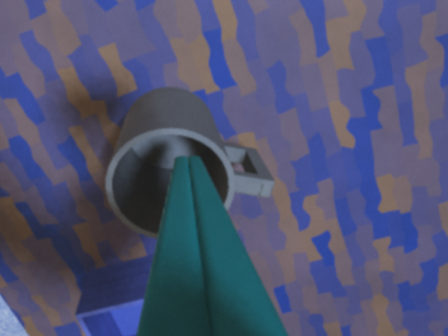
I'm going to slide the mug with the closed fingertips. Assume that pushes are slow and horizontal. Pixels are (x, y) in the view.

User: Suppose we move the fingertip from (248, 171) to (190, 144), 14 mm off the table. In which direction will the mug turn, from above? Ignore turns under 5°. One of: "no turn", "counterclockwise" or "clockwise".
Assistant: no turn
